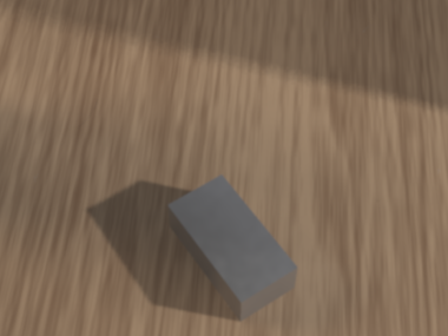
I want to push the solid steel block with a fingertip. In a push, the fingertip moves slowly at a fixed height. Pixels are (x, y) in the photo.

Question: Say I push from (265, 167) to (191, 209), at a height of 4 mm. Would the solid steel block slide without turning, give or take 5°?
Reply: No.

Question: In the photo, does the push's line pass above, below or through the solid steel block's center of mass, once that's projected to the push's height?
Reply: Above it

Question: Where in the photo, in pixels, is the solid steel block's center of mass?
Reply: (230, 246)

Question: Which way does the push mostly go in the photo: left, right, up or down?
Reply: left
